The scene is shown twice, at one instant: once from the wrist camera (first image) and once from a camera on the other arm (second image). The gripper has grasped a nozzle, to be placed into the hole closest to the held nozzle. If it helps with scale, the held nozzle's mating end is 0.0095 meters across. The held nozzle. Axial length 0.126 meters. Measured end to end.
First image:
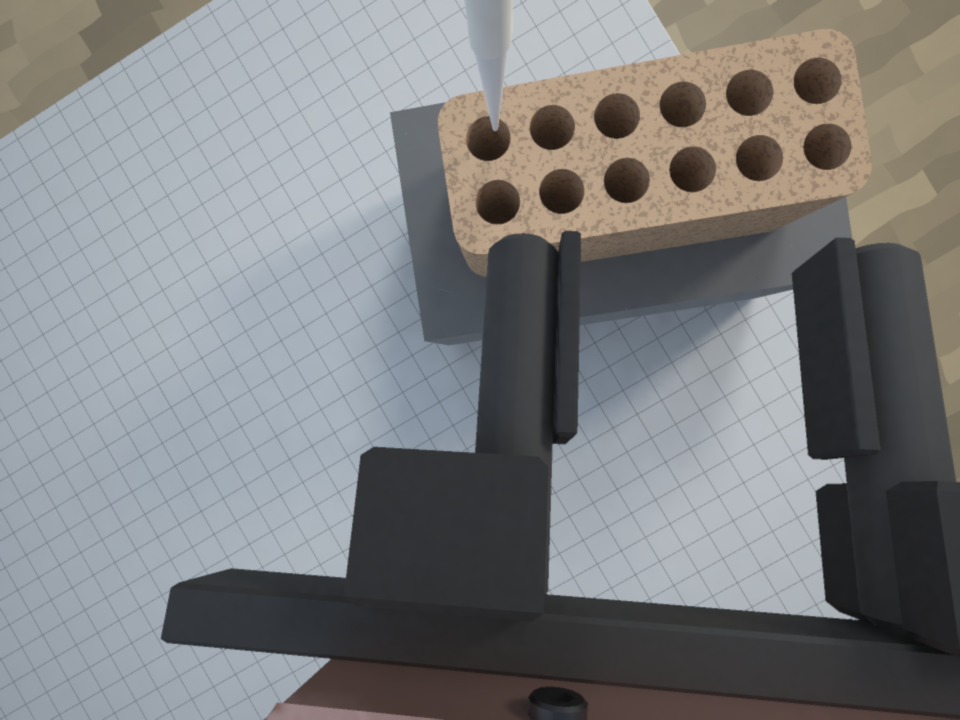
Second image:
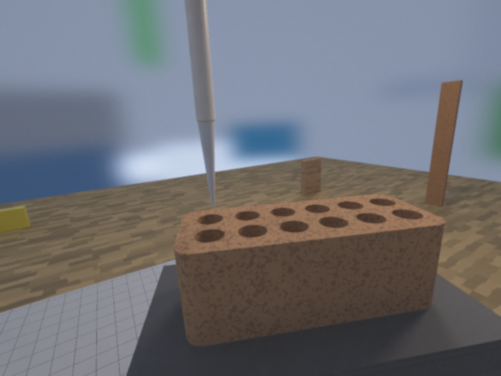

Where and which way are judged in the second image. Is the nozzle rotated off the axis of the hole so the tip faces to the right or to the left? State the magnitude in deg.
0°
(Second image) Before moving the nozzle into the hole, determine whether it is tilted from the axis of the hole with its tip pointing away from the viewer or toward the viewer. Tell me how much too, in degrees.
0°
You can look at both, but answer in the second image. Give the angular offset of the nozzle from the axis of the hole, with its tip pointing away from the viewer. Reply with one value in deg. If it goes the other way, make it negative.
0
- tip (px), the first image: [495, 128]
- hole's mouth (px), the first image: [488, 138]
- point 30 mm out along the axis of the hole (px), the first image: [484, 97]
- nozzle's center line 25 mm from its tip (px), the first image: [493, 91]
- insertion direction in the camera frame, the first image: [0.06, -0.01, 1.00]
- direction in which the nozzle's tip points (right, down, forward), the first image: [0.05, -0.01, 1.00]
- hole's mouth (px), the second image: [210, 219]
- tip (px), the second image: [213, 206]
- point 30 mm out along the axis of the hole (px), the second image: [205, 172]
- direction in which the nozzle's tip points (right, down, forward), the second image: [0.04, 0.96, 0.26]
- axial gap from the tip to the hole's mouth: 8 mm
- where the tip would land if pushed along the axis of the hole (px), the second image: [214, 218]
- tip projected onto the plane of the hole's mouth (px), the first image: [495, 138]
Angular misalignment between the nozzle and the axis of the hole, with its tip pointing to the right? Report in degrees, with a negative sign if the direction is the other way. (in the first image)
0
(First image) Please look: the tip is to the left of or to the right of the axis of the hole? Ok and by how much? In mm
3 mm right
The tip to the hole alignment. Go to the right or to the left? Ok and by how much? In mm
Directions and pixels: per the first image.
3 mm left
